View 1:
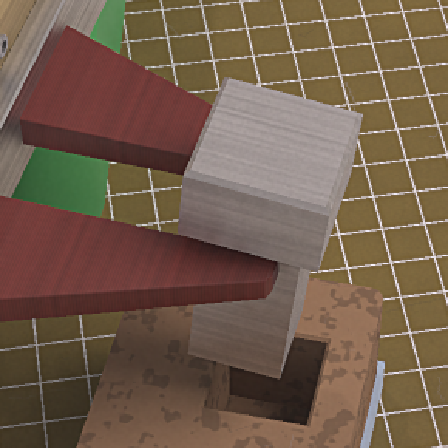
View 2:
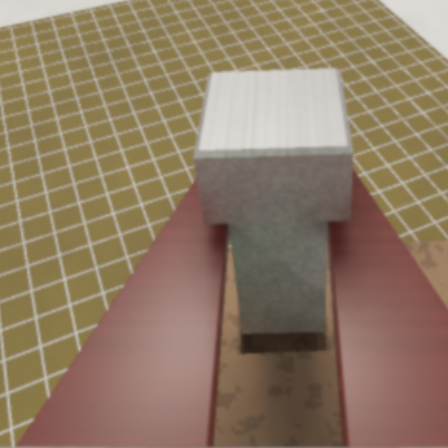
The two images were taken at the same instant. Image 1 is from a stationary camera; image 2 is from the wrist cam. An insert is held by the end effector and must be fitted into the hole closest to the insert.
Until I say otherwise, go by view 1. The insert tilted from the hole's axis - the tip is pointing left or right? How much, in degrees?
left, 6 degrees

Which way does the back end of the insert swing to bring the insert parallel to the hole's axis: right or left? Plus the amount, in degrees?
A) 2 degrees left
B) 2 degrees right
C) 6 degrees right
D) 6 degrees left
D

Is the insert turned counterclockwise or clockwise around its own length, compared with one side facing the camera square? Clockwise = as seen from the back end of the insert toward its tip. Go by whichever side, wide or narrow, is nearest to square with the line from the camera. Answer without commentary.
clockwise

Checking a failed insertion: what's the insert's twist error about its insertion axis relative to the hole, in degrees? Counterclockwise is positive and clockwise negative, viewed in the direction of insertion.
-3°

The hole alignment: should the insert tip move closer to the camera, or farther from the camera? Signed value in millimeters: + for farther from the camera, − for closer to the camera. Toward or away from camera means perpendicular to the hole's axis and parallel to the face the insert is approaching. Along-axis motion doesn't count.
-1

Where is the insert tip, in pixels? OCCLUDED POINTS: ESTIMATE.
(246, 331)

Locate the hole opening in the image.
(266, 372)

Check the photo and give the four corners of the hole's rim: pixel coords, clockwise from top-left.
(228, 323), (327, 340), (306, 423), (203, 405)

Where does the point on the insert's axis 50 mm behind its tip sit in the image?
(271, 170)

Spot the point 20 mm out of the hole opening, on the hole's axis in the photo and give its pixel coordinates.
(266, 316)

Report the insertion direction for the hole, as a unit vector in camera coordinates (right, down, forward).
[-0.04, 0.64, 0.77]

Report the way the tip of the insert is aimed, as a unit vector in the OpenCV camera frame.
[-0.14, 0.64, 0.75]

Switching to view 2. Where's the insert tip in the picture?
(283, 297)

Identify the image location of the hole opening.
(281, 311)

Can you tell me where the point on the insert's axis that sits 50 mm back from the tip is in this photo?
(275, 139)

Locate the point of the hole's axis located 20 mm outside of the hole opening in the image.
(281, 268)

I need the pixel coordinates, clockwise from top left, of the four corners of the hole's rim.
(240, 277), (318, 274), (327, 349), (239, 353)

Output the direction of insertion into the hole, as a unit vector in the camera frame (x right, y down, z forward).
[0.00, 0.75, 0.67]

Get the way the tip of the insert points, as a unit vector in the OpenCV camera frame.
[0.04, 0.80, 0.59]

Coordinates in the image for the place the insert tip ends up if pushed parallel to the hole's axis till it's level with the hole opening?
(283, 326)

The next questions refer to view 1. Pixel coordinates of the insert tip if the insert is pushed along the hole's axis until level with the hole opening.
(246, 369)

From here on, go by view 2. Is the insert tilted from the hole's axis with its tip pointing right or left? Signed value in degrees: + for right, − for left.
2
